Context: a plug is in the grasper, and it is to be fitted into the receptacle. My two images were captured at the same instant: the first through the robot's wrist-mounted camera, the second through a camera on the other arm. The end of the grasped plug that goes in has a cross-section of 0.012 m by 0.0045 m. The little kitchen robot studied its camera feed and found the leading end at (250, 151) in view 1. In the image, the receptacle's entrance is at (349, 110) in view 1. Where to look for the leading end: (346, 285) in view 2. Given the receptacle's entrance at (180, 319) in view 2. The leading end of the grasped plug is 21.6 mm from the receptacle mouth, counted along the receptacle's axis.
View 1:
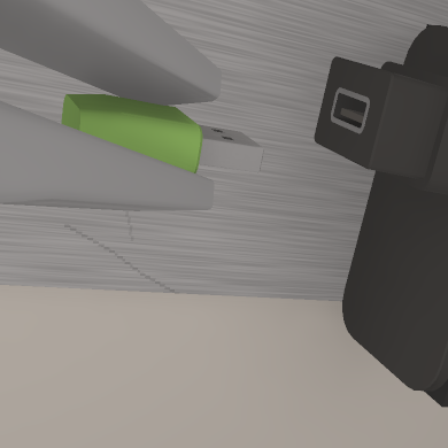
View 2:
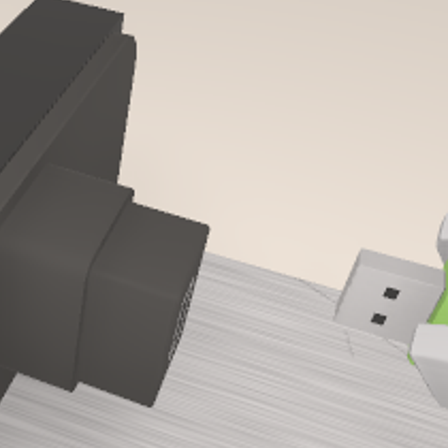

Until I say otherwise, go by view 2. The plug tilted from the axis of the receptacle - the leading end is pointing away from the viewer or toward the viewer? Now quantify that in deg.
1.2° toward
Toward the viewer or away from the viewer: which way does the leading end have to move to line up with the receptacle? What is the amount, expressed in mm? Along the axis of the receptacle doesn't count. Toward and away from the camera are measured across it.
2.9 mm toward
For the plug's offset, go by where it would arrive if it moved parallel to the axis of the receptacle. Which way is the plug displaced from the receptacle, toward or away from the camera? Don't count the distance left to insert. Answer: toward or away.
away
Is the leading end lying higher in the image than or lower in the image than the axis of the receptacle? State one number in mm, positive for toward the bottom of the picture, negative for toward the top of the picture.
-12.6
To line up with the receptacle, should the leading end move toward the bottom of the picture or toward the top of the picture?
Down
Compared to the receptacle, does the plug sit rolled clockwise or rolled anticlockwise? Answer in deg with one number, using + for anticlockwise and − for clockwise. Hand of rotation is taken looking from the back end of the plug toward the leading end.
-2.1
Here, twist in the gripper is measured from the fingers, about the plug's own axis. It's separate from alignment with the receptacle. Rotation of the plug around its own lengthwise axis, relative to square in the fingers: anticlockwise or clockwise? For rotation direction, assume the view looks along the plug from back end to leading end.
Clockwise
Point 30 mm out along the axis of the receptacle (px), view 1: (204, 75)
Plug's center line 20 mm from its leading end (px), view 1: (138, 134)
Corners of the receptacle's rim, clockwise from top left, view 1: (338, 92), (367, 103), (361, 128), (332, 116)
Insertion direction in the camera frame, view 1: [0.83, 0.05, 0.56]
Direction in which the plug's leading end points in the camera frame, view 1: [0.83, 0.02, 0.55]
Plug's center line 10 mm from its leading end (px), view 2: (415, 305)
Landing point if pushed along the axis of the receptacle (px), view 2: (207, 243)
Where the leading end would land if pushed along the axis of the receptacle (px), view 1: (353, 171)
